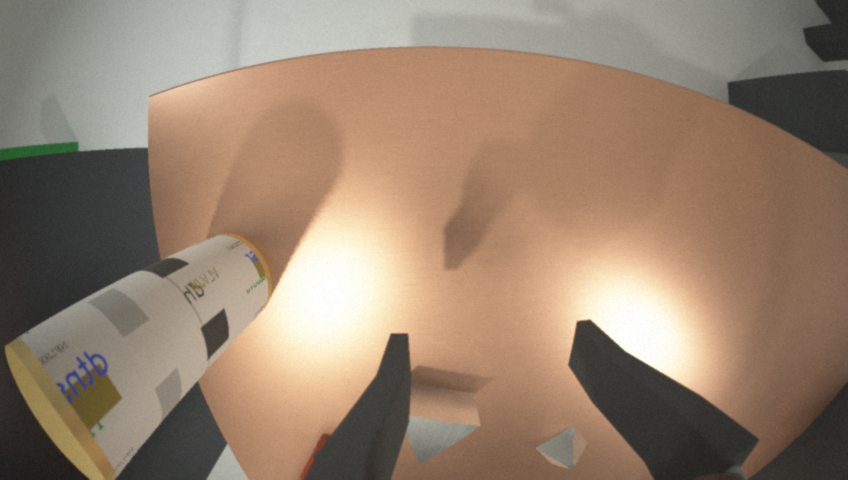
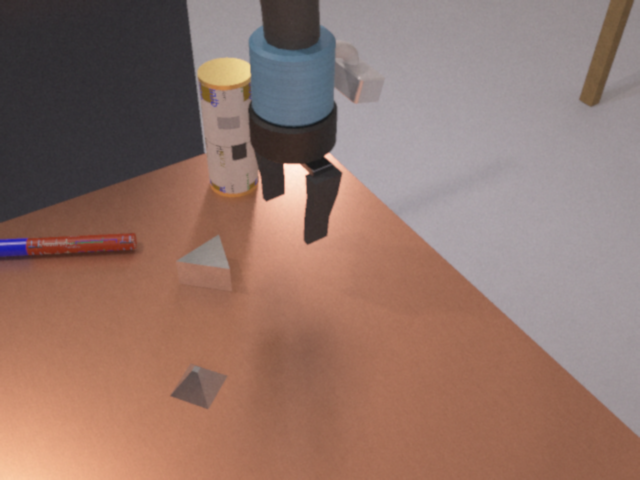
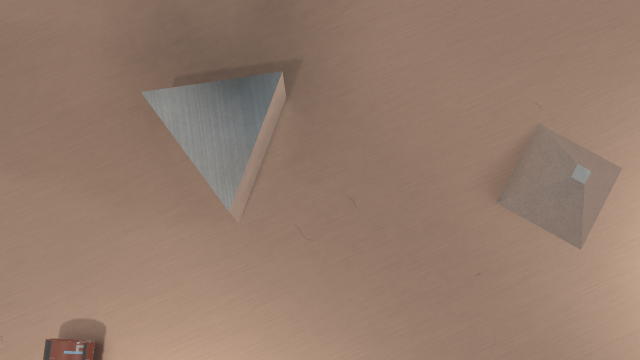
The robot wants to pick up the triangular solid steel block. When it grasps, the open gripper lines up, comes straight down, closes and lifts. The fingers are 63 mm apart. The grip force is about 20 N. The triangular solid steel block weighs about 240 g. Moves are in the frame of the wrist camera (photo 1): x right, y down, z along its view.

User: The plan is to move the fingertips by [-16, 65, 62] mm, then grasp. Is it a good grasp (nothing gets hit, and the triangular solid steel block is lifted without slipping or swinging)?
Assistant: Yes.
